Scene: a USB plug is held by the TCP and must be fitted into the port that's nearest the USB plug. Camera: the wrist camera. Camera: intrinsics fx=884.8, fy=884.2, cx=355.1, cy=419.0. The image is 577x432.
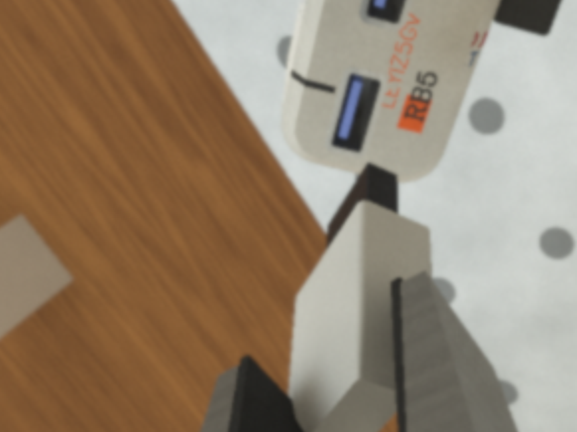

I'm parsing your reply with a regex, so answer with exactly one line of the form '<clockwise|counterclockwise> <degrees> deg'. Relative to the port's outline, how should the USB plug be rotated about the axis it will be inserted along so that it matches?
counterclockwise 13 deg
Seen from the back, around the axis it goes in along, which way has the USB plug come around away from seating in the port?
Clockwise
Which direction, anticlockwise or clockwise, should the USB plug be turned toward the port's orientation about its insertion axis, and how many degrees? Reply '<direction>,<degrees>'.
anticlockwise,13
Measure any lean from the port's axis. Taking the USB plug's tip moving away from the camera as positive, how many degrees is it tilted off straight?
-8°
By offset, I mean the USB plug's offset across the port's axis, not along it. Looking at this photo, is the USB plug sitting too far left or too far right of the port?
It's sitting too far right.
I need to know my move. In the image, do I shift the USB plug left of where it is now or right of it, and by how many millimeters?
Left of it, 0.7 mm
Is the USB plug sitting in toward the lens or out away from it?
in
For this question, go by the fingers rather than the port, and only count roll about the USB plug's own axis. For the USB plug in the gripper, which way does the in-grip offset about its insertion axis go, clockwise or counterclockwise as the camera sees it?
counterclockwise
